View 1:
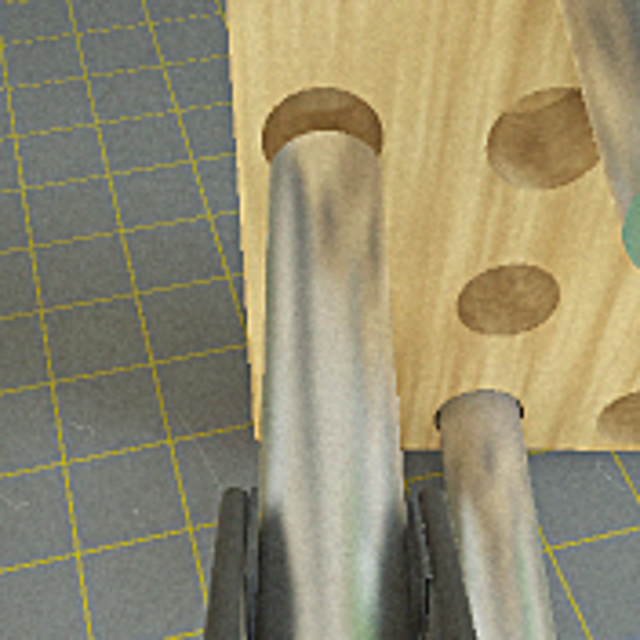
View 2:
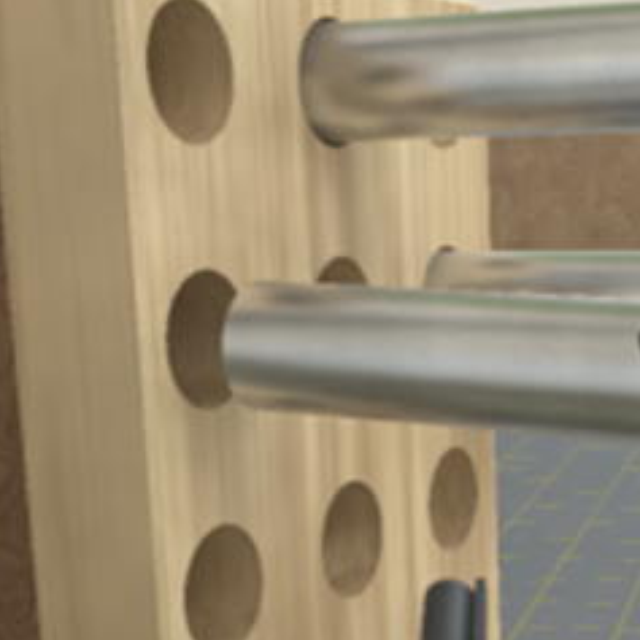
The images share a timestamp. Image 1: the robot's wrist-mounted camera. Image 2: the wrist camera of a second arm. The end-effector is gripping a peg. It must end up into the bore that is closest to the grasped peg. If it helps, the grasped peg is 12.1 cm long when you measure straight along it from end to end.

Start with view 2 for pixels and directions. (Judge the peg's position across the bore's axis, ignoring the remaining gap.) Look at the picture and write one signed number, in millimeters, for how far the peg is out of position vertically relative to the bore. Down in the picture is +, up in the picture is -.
+1 mm
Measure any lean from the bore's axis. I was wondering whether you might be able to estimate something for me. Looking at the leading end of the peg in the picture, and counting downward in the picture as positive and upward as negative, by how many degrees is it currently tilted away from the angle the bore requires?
-2°
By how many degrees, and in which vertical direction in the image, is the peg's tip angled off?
2° up
